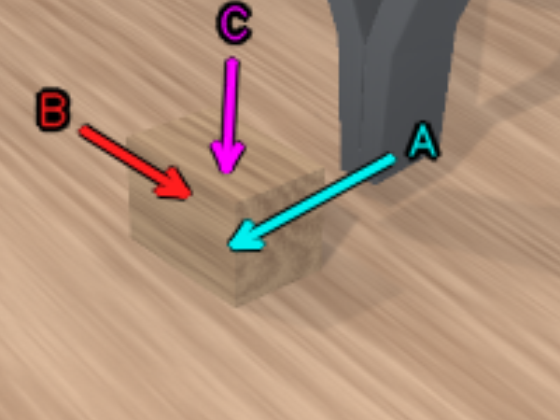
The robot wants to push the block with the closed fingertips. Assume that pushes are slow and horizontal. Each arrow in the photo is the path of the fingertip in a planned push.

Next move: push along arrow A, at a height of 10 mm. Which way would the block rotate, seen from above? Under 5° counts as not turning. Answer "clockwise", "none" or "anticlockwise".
clockwise
